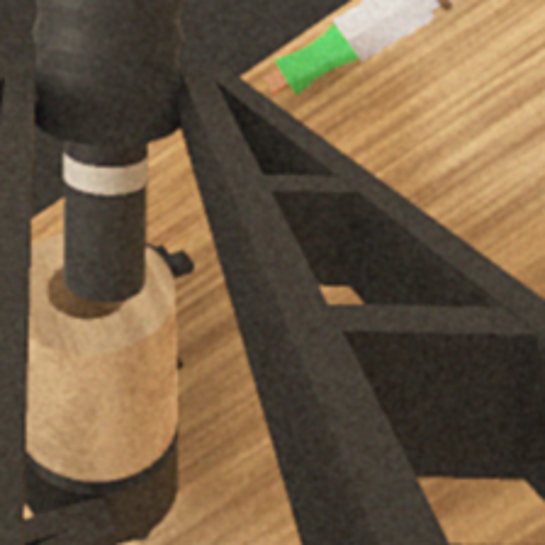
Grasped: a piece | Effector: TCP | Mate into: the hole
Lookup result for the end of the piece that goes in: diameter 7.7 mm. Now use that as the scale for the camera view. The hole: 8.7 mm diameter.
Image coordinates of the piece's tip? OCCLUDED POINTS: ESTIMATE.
[104, 282]
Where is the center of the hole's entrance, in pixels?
[87, 287]
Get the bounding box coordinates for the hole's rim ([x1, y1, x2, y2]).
[47, 259, 129, 318]
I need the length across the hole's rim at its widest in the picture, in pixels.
82
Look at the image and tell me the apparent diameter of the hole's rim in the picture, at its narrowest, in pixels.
59
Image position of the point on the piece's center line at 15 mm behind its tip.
[106, 127]
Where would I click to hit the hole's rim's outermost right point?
[129, 286]
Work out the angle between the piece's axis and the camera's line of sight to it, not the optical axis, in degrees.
62
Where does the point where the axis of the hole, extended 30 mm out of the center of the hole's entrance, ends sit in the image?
[73, 39]
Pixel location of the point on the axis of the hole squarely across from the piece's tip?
[83, 208]
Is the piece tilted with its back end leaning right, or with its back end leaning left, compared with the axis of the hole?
Right
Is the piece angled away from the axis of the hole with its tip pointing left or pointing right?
Left
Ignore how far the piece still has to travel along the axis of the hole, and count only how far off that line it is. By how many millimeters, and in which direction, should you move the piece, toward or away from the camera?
10.7 mm away from the camera
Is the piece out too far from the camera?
No
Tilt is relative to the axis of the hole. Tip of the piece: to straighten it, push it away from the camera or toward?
Away
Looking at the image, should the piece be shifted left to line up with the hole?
Yes
